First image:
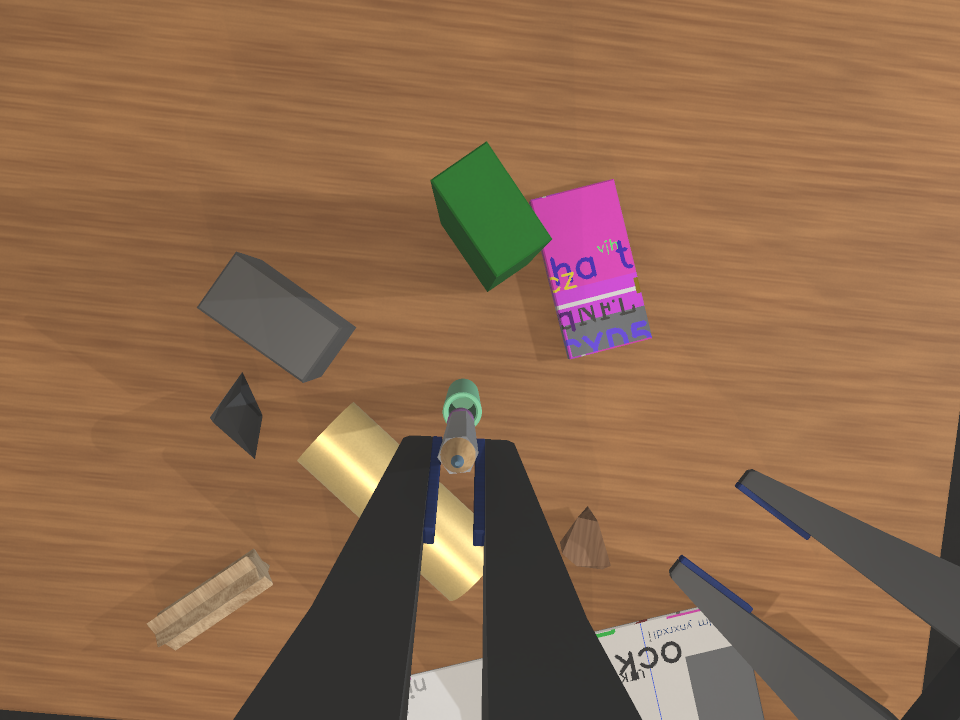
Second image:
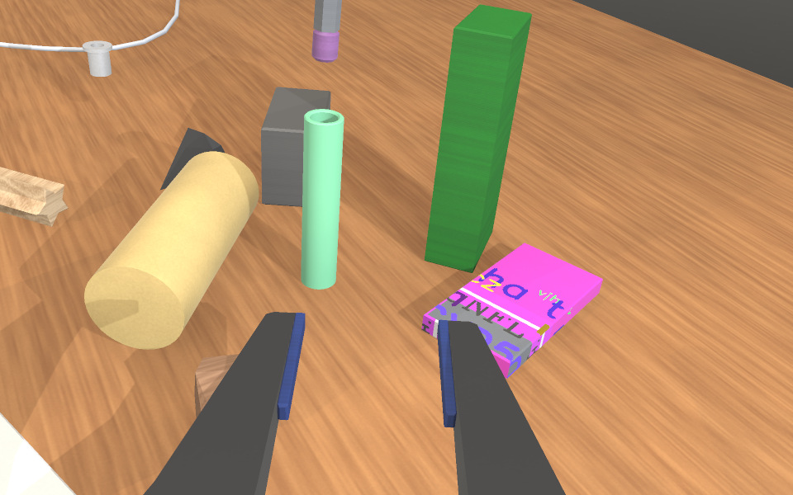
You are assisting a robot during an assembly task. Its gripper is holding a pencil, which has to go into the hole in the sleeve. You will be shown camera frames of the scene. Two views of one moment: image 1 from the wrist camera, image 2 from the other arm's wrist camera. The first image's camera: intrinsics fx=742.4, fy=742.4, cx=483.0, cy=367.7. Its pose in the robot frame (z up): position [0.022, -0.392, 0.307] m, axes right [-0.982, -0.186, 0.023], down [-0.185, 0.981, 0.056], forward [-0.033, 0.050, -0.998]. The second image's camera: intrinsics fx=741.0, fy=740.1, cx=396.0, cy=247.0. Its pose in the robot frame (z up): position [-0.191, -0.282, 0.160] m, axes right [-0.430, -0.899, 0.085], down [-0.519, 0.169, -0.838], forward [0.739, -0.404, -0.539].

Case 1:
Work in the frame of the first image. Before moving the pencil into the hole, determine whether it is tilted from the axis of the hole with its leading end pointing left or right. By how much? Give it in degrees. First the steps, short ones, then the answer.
Leading end at (460, 420)
50 mm back along its center line: (459, 437)
If it were straight, that would be at (459, 447)
The difference has a component of 0.1 px right
At about 4.26 px/mm, that's 0.1 / 4.26 = 0.0 mm
Its tail end leans asin(0.0 / 50) = 0° that way
Answer: 0°

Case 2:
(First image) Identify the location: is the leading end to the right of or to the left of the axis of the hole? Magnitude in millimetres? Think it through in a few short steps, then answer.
Leading end at (460, 420), hole at (462, 411)
Gap along the axis ≈ 18.8 mm
Pushed straight in, it lands at (461, 413)
Its miss has a component of 1.0 px left
Scale that way ≈ 3.05 px/mm
Offset = 1.0 / 3.05 = 0.3 mm
Answer: Left, 0.3 mm

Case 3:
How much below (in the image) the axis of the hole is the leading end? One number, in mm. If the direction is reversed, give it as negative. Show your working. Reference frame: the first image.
Leading end at (460, 420), hole at (462, 411)
Gap along the axis ≈ 18.8 mm
Pushed straight in, it lands at (461, 413)
Its miss has a component of 1.3 px toward the bottom of the picture
Scale that way ≈ 3.04 px/mm
Offset = 1.3 / 3.04 = 0.4 mm
Answer: 0.4

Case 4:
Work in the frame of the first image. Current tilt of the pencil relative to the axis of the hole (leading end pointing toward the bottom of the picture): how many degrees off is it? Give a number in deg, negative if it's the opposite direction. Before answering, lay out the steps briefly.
Leading end at (460, 420)
50 mm back along its center line: (459, 437)
If it were straight, that would be at (459, 447)
The difference has a component of 9.3 px toward the top of the picture
At about 4.22 px/mm, that's 9.3 / 4.22 = 2.2 mm
Its tail end leans asin(2.2 / 50) = 3° that way, so its leading end points toward the bottom of the picture
Answer: 3
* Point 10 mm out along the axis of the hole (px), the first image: (462, 415)
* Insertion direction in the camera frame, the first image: [-0.02, -0.06, 1.00]
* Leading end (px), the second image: (324, 59)
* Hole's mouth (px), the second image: (324, 116)
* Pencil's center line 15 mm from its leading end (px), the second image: (327, 10)
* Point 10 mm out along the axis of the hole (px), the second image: (325, 86)
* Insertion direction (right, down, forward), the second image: [-0.09, 0.84, 0.54]
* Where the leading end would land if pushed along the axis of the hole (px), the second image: (322, 116)

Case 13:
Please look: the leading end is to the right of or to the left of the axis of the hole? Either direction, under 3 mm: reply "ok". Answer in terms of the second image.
ok
